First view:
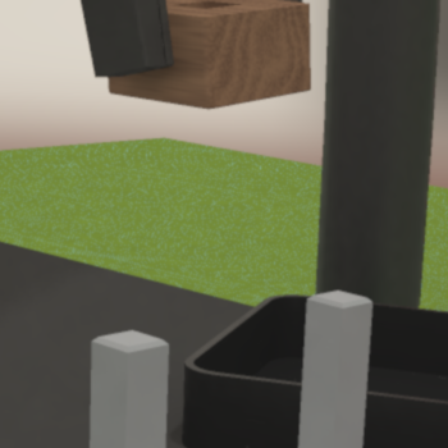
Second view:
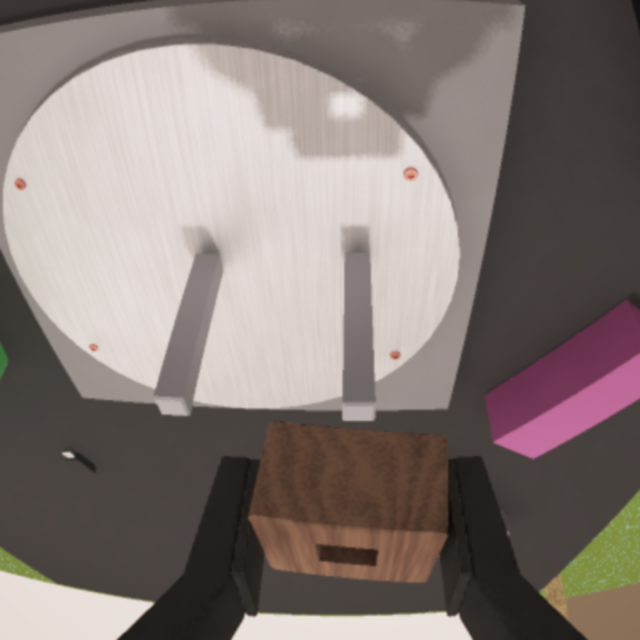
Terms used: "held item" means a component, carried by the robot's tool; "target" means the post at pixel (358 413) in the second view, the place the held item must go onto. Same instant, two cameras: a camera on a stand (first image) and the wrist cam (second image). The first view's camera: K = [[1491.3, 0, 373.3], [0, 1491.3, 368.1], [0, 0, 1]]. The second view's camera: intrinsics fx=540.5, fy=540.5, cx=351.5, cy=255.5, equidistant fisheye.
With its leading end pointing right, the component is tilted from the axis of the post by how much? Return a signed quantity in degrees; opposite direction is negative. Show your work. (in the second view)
Leading end at (357, 468)
10 mm back along its center line: (351, 516)
If it were straight, that would be at (357, 516)
The difference has a component of 5.5 px left
At about 5.55 px/mm, that's 5.5 / 5.55 = 1.0 mm
Its rear end leans asin(1.0 / 10) = 6° that way, so its leading end points right
=> 6

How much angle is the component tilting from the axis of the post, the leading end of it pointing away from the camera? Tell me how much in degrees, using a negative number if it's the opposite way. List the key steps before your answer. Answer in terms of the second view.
Leading end at (357, 468)
10 mm back along its center line: (351, 516)
If it were straight, that would be at (357, 516)
The difference has a component of 0.1 px towards the camera
At about 1.94 px/mm, that's 0.1 / 1.94 = 0.1 mm
Its rear end leans asin(0.1 / 10) = 1° that way, so its leading end points away from the camera
=> 1

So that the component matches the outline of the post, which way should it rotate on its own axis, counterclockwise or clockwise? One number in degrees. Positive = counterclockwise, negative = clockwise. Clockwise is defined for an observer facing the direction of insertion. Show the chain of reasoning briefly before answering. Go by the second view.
Across its leading end, its midline runs from (277, 460) to (437, 474)
Matched to the post, that would run from (277, 460) to (437, 474)
So it's rolled about 0°
=> 0

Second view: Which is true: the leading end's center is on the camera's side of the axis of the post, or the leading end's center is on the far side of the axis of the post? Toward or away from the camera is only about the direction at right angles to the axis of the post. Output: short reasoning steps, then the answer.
The second view: leading end at (357, 468), post at (358, 413)
The first view: leading end at (210, 91), post at (340, 296)
Let g be the gap along the axis, d the offset away from the second view's camera, and s the offset to the right in the second view
s ≈ -0.5 mm
In the second view it looks 10.7 mm out along the axis: 0.85 g + 0.53 d = 10.7
In the first view it looks -29.8 mm across the axis (right is positive): 0.77 d + 0.63 s = -29.8
Solving: g = 36.5 mm, d = -38.3 mm
=> camera's side
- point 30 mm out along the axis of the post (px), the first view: (349, 147)
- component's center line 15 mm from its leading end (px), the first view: (207, 18)
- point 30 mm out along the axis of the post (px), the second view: (359, 510)
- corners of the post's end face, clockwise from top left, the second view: (345, 406), (372, 406), (372, 420), (345, 420)
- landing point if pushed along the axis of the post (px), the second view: (356, 326)
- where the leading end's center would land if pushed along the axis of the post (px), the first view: (203, 263)
